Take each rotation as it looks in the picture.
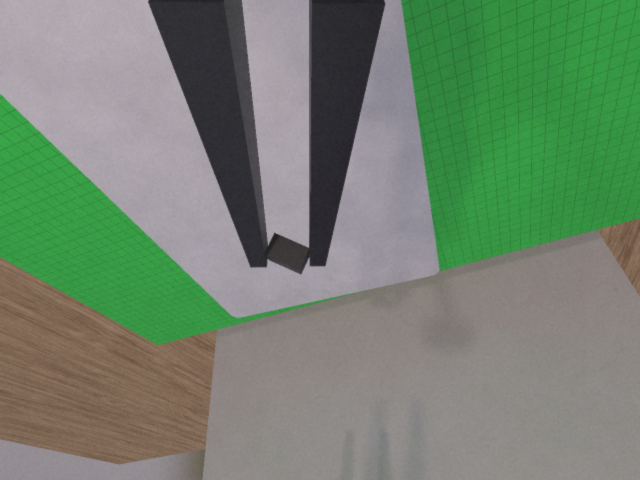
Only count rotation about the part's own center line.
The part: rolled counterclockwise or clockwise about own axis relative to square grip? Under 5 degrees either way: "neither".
clockwise
